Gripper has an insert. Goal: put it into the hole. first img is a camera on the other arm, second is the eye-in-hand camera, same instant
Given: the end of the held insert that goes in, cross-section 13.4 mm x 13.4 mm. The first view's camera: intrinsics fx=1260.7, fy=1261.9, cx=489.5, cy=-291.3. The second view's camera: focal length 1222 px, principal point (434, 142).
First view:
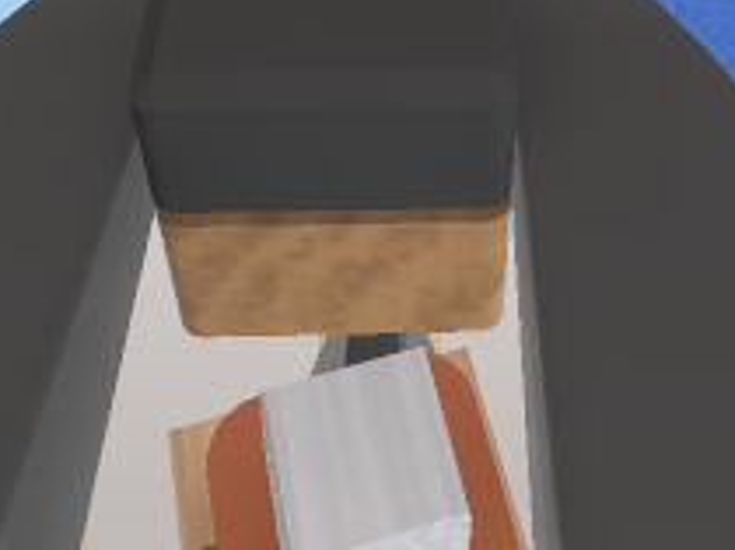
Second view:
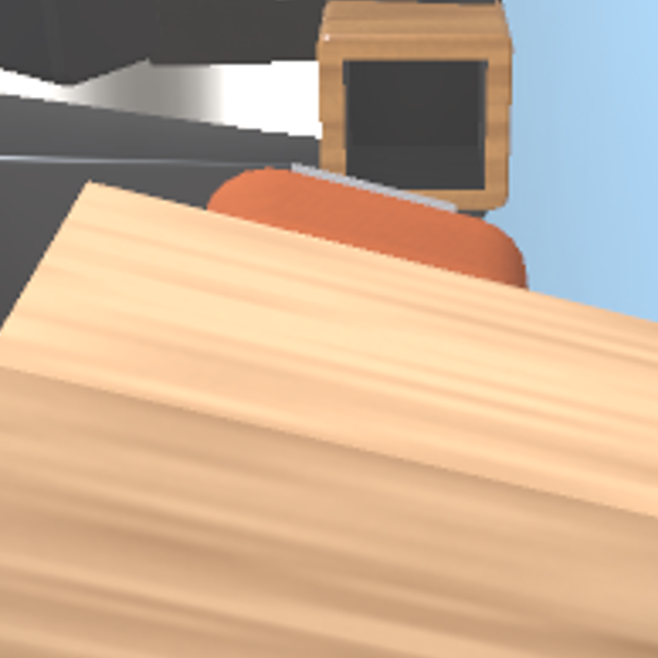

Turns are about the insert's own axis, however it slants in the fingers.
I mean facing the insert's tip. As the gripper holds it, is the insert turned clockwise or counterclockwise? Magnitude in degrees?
Counterclockwise, 15 degrees
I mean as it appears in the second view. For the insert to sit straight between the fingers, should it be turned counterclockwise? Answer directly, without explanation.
Yes
